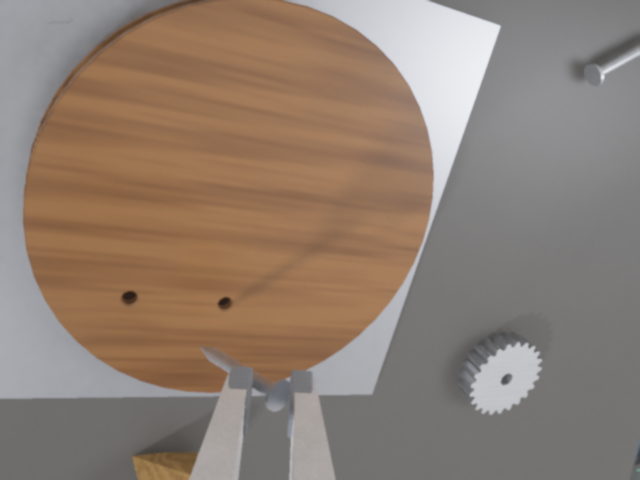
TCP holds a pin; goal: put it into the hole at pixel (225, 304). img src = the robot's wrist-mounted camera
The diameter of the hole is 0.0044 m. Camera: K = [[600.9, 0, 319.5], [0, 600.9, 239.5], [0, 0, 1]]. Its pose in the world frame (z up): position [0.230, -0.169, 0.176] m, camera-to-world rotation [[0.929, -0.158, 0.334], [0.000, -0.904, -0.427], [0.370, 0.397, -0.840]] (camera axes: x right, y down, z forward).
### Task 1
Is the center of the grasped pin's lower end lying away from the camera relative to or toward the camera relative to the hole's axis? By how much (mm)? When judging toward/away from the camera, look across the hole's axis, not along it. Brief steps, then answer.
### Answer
Leading end at (200, 346), hole at (225, 304)
Gap along the axis ≈ 8.1 mm
Pushed straight in, it lands at (195, 332)
Its miss has a component of 13.7 px away from the camera
Scale that way ≈ 2.76 px/mm
Offset = 13.7 / 2.76 = 5.0 mm
Answer: away, 5.0 mm
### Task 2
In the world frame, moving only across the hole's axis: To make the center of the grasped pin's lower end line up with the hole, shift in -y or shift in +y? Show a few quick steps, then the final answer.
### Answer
Move right ≈ 11.5 mm, along [0.97, 0.26, 0.00]
Move away from the camera ≈ -5.0 mm, along [0.26, -0.97, 0.00]
y: 11.5 × 0.26 + -5.0 × -0.97 = 7.8 mm
Answer: +y
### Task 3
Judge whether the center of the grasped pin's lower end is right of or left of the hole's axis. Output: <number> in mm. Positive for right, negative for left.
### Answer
-11.5
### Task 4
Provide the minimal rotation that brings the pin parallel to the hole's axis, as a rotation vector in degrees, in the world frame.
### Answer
[3, -25, 0]
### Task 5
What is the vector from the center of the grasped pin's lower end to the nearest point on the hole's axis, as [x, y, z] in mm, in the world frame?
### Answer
[9.9, 7.7, 0.0]
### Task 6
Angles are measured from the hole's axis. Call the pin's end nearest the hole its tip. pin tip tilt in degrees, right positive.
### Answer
-25
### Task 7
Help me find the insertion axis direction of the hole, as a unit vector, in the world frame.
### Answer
[0.00, 0.00, -1.00]
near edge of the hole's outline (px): (223, 298)
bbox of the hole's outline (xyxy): [218, 297, 232, 310]
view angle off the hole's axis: 33 deg
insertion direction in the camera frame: [-0.37, -0.40, 0.84]
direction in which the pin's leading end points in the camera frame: [-0.72, -0.25, 0.64]
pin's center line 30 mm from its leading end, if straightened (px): (224, 412)
